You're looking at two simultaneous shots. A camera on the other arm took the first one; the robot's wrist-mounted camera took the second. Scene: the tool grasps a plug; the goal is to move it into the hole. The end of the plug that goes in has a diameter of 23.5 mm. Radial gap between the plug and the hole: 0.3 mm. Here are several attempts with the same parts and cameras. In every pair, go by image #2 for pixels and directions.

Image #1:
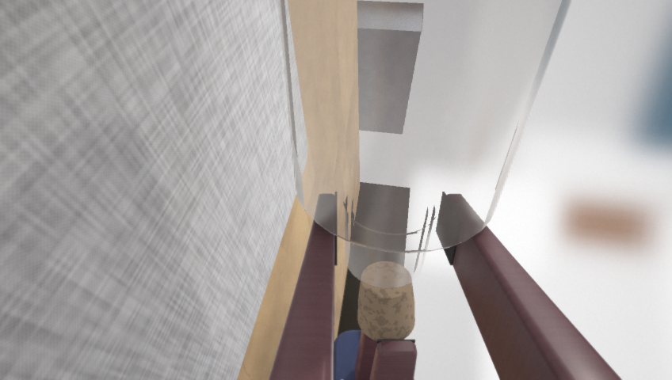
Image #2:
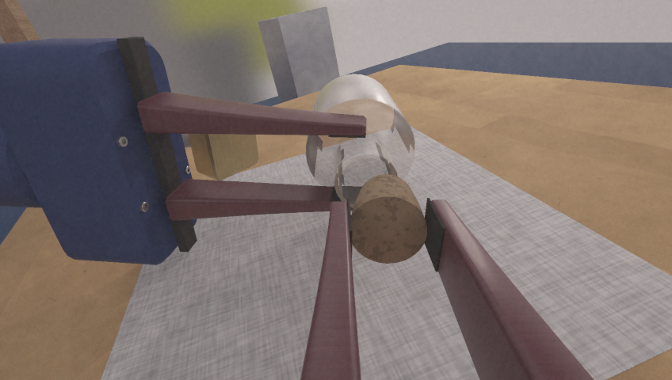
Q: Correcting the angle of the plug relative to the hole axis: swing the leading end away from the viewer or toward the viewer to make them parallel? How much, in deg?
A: Toward, 5 degrees
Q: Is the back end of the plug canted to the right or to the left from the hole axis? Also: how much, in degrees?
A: Left, 6 degrees
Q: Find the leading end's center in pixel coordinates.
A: [385, 198]
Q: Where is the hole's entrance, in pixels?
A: [366, 183]

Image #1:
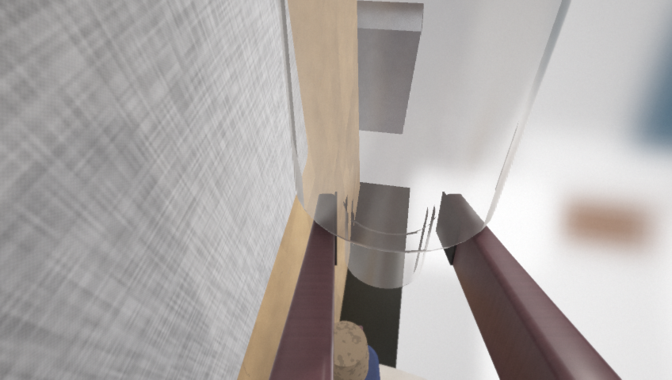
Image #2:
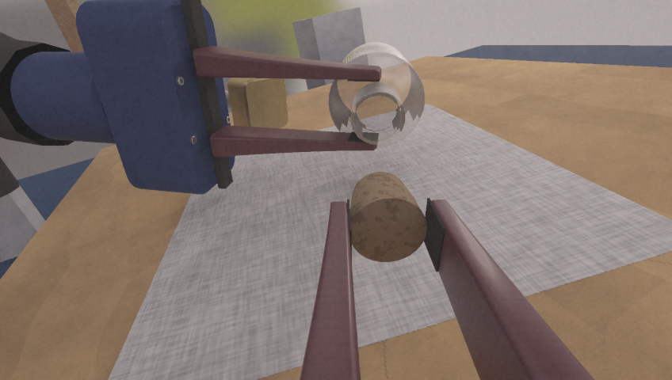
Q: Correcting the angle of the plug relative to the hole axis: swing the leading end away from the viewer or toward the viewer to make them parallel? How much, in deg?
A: Away, 1 degree
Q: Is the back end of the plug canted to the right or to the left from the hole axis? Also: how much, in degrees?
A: Right, 5 degrees
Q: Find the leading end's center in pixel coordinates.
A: [379, 195]
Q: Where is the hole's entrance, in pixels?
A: [377, 119]
